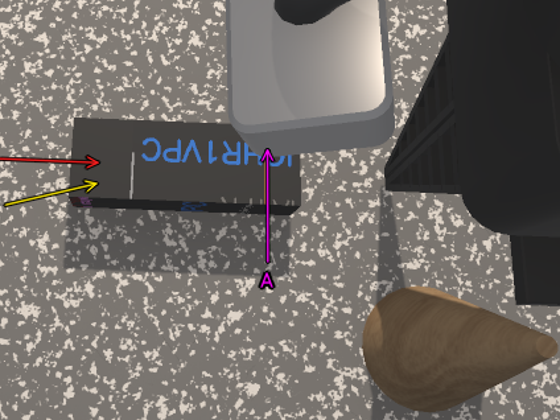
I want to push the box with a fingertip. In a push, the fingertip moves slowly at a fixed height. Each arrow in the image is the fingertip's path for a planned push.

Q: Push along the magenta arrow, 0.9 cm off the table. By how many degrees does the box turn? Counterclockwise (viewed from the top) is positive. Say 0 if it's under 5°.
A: 32
